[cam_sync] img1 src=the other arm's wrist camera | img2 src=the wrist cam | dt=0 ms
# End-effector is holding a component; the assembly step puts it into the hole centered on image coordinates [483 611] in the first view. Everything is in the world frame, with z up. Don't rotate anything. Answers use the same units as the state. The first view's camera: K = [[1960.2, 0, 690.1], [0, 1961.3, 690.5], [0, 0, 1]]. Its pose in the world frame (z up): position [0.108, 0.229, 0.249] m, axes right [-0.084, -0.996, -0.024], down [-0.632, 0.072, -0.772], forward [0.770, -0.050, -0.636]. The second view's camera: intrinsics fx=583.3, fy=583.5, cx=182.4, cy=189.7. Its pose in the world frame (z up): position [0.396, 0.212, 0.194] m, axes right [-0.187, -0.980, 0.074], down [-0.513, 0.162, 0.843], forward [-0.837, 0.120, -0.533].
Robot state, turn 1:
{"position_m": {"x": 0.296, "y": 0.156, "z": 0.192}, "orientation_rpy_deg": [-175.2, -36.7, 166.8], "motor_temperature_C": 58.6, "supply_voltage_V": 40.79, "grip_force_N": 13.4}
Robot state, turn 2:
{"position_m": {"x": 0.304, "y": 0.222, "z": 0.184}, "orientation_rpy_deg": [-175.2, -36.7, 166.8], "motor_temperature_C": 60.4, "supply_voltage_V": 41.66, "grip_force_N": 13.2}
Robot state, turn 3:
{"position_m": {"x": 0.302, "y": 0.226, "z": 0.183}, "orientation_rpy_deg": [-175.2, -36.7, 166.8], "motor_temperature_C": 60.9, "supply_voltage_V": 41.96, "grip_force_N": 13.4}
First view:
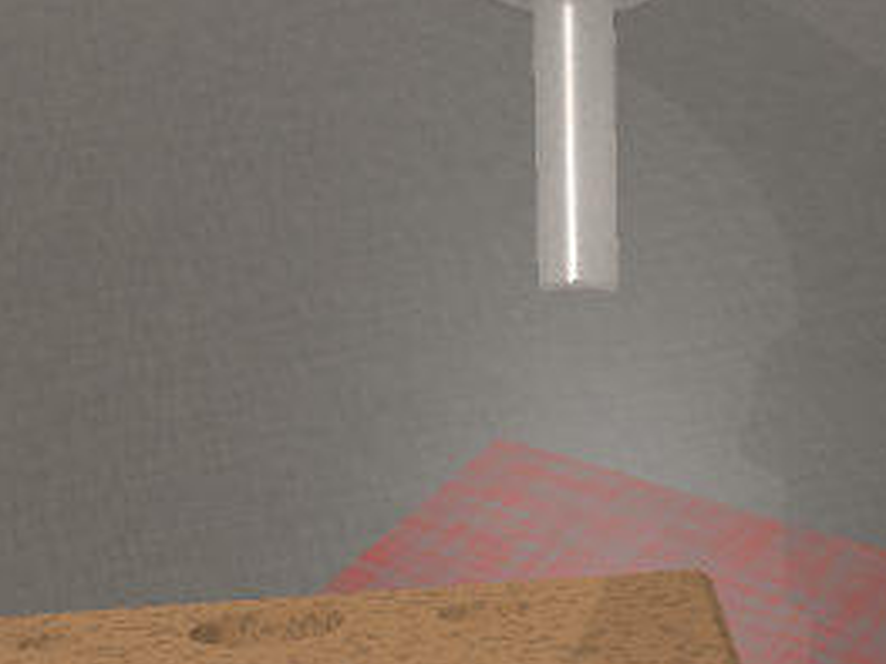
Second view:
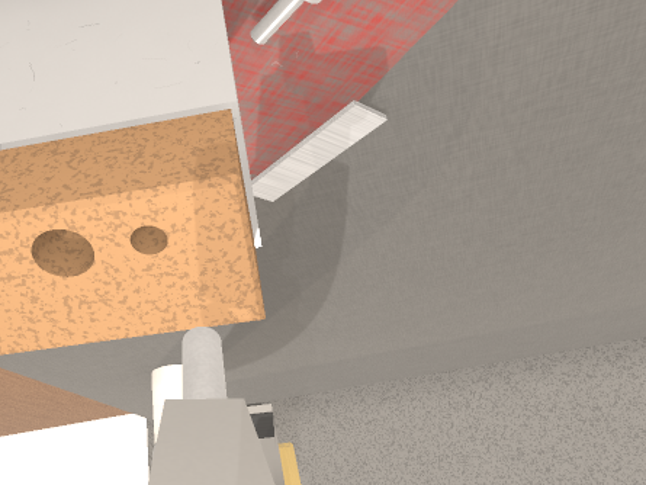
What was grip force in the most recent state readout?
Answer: 13.4 N
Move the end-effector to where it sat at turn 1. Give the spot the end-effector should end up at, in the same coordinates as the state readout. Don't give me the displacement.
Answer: {"x": 0.296, "y": 0.156, "z": 0.192}
